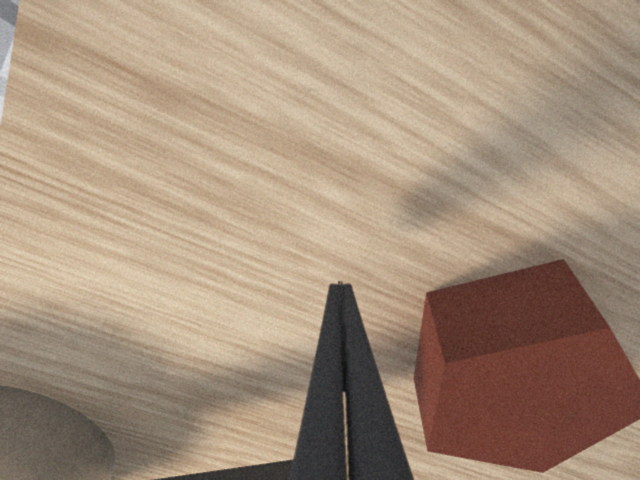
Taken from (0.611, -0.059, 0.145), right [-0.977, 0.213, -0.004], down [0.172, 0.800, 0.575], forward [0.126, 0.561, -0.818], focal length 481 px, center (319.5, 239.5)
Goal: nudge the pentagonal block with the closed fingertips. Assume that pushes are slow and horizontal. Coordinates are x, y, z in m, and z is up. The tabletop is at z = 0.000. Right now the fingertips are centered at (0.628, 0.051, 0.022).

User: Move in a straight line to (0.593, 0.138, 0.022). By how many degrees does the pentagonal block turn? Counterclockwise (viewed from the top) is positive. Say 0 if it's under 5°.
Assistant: 24

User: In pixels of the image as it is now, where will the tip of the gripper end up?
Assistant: (455, 431)

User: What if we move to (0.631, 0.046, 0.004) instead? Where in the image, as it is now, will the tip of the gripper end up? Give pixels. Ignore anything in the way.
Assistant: (328, 256)

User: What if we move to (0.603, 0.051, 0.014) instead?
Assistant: (409, 269)
